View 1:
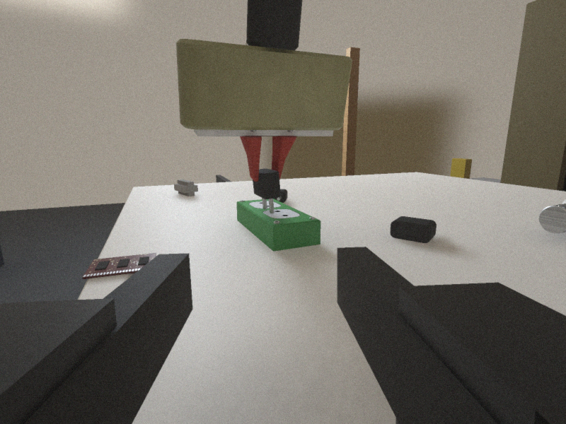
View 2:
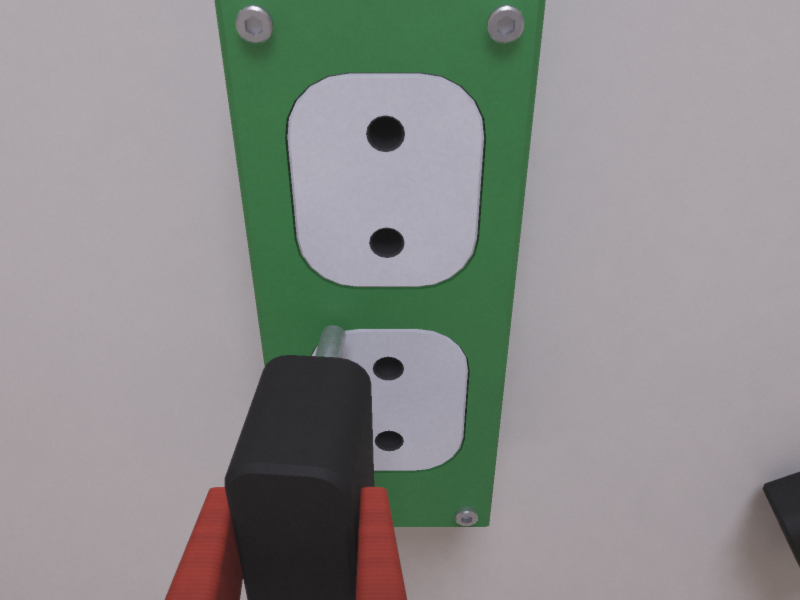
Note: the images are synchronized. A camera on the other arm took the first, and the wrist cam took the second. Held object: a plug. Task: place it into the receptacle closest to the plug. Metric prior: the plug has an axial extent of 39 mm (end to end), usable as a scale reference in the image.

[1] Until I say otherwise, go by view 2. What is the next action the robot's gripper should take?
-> Swing the plug's back end 5° right, pivoting on its tip. Move the plug 10.1 mm right and 8.6 mm away from the camera. Then guide it straight in.
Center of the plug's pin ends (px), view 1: [268, 211]
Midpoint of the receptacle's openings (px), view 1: [281, 213]
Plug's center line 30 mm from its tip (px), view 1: [265, 180]
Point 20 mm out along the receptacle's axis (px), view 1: [281, 192]
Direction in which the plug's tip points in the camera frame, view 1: [0.08, 0.96, 0.26]
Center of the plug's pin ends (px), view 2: [337, 373]
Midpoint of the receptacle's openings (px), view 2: [388, 406]
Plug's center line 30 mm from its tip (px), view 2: [306, 503]
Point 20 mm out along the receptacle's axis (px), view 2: [387, 487]
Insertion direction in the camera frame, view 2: [0.00, -0.58, 0.81]
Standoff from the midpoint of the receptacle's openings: 1.2 mm
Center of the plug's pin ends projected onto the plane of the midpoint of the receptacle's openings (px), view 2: [337, 369]
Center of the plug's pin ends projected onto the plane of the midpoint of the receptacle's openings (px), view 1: [268, 212]
